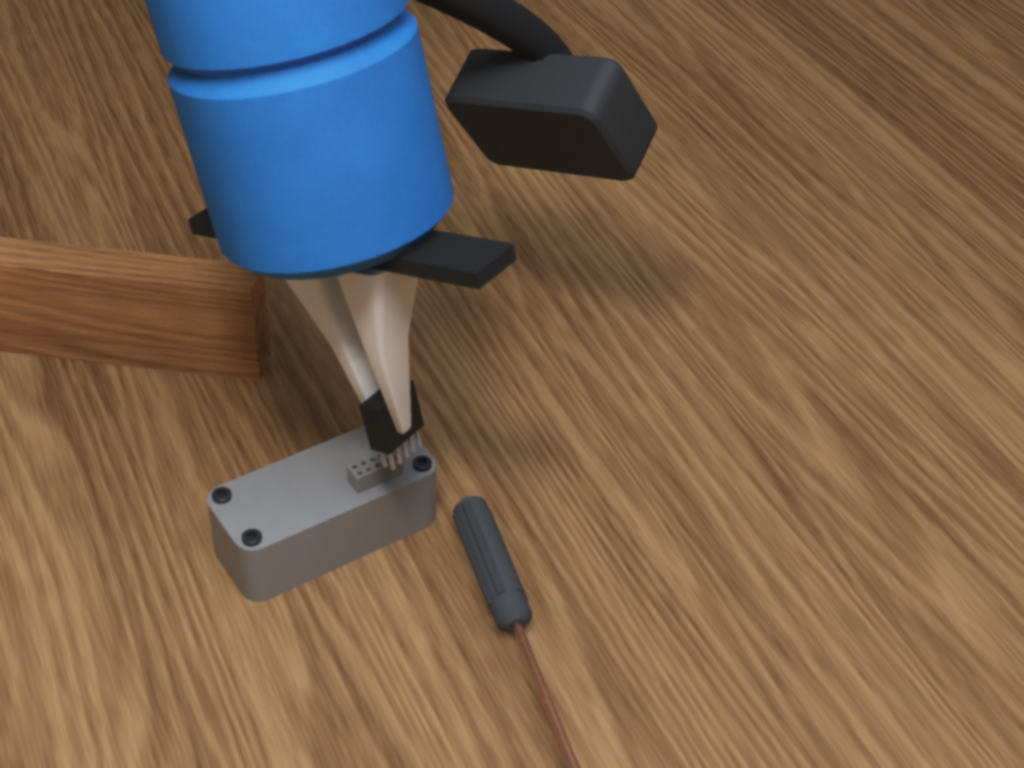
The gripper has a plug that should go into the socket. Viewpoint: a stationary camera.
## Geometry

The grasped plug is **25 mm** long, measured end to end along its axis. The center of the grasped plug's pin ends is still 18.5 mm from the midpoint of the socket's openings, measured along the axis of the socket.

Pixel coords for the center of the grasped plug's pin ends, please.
x=402, y=455
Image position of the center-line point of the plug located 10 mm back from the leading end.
x=396, y=431
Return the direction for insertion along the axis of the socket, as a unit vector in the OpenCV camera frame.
[-0.03, 0.75, 0.67]
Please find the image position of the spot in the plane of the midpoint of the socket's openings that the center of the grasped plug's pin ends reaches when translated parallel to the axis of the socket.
x=403, y=494
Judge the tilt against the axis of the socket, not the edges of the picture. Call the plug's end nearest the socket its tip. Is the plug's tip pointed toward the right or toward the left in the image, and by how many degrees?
Toward the right, 11°
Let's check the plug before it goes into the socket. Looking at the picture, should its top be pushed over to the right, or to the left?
Right
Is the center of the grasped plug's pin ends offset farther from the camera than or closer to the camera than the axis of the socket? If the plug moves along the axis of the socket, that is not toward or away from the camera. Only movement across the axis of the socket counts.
closer
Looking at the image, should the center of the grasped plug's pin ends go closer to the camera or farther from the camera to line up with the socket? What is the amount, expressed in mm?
farther, 16 mm
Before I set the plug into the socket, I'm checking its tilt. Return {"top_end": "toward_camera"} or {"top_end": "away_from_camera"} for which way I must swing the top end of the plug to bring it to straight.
{"top_end": "toward_camera"}
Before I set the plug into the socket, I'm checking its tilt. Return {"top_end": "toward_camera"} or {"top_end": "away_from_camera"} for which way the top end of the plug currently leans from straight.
{"top_end": "away_from_camera"}
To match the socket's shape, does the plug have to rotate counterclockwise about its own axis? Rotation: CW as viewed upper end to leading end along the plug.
no
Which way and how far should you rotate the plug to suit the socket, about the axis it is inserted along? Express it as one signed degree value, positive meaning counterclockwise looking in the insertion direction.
-21°
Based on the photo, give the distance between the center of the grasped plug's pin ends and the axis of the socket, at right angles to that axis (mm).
19 mm
